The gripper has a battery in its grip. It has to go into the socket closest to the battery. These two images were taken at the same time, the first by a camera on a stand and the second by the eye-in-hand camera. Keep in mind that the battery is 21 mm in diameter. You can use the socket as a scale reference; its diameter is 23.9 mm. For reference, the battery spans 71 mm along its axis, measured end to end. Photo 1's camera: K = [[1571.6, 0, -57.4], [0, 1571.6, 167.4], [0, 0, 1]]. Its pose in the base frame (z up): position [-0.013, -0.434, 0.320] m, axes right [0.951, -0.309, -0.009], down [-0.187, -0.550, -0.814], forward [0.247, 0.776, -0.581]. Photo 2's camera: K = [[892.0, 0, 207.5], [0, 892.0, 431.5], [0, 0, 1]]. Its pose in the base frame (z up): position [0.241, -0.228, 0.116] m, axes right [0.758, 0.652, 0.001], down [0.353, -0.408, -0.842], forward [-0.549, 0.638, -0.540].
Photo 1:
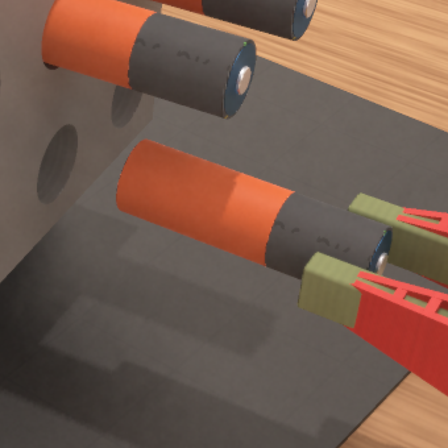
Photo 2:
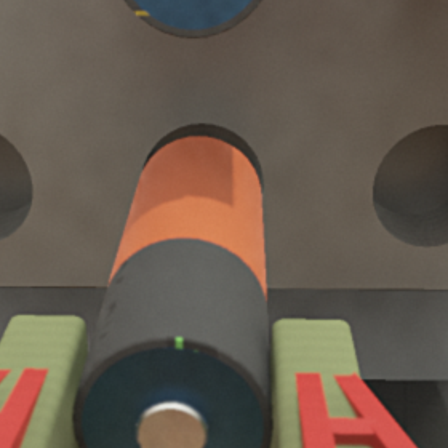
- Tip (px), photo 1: [133, 174]
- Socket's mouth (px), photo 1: [57, 164]
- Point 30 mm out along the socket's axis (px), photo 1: [153, 197]
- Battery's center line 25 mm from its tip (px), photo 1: [216, 205]
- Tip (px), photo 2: [199, 198]
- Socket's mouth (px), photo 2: [202, 186]
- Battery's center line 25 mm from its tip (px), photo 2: [192, 257]
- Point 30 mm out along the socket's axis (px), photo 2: [198, 242]
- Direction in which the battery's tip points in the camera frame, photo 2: [0.03, -0.56, 0.83]
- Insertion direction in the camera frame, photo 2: [0.02, -0.54, 0.84]
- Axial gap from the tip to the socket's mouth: 23.4 mm
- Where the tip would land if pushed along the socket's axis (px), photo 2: [202, 159]
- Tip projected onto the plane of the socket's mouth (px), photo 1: [58, 149]

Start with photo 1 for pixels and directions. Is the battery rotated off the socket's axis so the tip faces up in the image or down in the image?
Up

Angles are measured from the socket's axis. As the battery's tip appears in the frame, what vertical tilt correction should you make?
Tip tilted down

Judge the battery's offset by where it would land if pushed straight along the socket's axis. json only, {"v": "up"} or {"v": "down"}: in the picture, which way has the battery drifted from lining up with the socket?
{"v": "up"}

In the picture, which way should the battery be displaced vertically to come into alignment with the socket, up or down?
Down

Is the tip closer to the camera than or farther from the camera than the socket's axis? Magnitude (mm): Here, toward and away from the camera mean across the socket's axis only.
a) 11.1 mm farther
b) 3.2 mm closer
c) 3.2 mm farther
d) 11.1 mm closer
b

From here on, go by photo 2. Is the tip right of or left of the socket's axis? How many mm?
0.4 mm left

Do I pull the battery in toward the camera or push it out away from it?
Push it out away from the camera, 5.2 mm.

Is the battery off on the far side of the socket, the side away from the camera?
No
